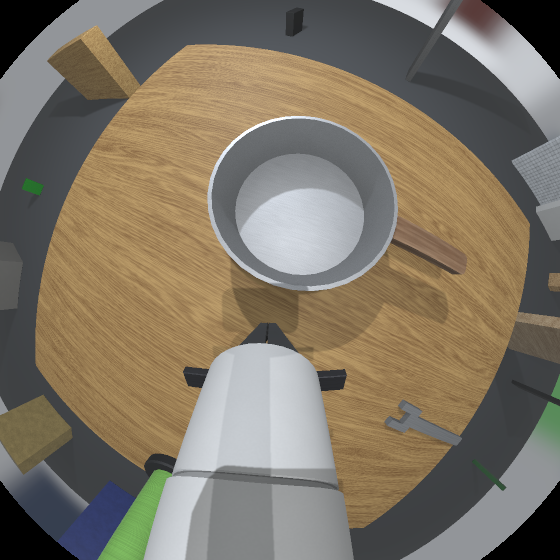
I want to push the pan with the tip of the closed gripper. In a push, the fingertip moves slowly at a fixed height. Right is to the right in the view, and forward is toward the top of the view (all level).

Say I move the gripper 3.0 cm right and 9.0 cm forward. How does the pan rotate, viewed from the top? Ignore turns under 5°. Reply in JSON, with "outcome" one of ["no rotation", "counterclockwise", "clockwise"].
{"outcome": "no rotation"}

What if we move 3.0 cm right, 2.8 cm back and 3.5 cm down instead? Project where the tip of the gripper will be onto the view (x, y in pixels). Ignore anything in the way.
[300, 344]

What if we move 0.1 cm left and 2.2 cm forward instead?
[267, 298]

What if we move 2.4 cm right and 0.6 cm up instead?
[298, 326]

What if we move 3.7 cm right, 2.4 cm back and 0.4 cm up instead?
[313, 353]

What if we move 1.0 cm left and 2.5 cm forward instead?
[256, 295]

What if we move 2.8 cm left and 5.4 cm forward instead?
[234, 260]

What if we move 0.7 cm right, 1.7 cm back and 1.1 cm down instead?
[277, 340]
